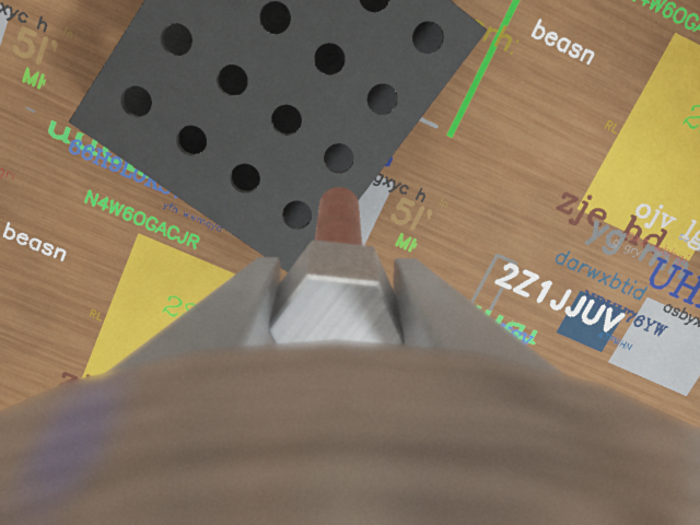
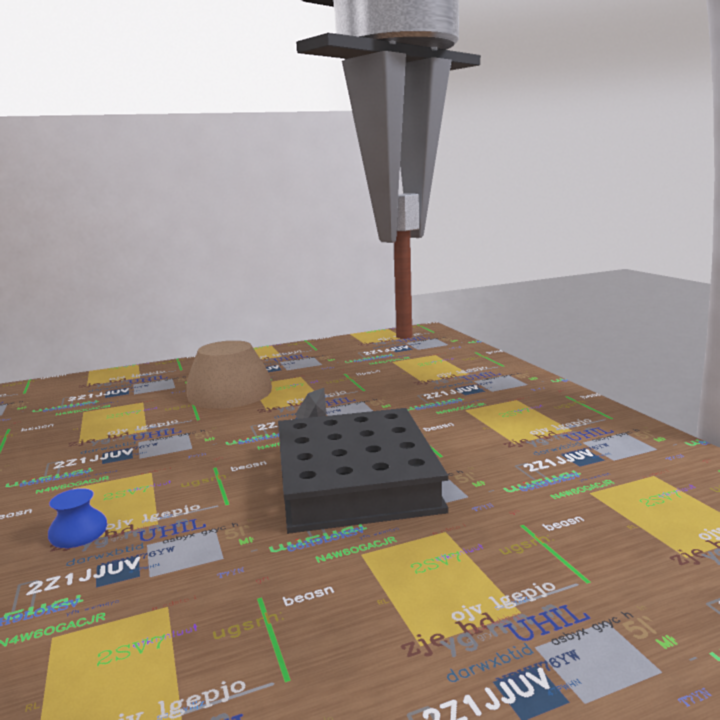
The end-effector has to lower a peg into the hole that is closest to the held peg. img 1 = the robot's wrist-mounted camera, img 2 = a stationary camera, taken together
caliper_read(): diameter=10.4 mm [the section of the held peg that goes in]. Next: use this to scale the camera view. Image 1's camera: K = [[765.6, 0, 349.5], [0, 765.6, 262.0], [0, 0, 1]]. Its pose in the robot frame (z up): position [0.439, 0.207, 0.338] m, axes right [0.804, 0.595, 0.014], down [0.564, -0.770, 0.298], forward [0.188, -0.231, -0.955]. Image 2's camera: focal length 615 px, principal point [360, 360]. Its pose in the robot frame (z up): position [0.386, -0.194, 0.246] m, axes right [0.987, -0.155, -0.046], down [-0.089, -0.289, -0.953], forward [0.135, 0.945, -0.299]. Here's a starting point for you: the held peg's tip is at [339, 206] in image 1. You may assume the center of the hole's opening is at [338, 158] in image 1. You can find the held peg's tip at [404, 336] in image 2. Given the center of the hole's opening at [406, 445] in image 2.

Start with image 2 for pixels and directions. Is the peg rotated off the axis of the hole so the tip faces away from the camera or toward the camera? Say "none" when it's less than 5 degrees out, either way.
none
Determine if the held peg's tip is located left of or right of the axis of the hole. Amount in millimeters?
0.0 mm
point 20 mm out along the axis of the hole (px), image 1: [338, 168]
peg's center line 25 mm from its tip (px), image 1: [338, 231]
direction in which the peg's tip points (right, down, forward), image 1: [-0.01, -0.30, 0.95]
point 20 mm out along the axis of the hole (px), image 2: [406, 417]
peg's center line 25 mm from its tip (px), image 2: [403, 297]
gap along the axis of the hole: 74.6 mm
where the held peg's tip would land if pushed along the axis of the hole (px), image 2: [407, 445]
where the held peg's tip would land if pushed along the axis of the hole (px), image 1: [339, 158]
